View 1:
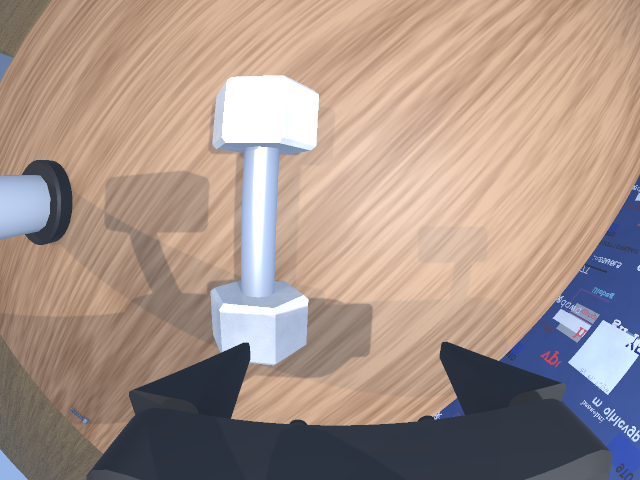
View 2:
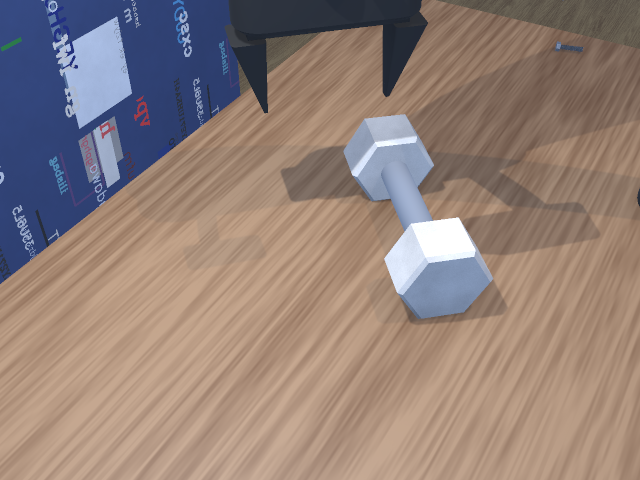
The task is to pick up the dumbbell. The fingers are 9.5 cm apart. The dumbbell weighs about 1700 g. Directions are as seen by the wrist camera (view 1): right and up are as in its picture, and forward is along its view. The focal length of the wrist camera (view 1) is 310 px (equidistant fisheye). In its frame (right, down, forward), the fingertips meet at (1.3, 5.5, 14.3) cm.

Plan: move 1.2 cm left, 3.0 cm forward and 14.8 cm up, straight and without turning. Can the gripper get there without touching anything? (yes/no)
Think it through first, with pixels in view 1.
Path of the gripper's tip: (347, 353) to (321, 85)
Height above the table: 10.7 cm to 5.5 cm
After 12.7 cm, a finger hits the dumbbell at (243, 115).
Answer: no

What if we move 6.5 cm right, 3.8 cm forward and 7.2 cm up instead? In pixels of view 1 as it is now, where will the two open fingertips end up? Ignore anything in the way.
(371, 211) and (509, 215)

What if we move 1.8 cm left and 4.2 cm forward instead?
(236, 326) and (389, 329)

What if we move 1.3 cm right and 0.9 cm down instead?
(276, 368) and (460, 363)

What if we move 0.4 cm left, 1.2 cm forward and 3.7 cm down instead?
(252, 402) and (420, 402)
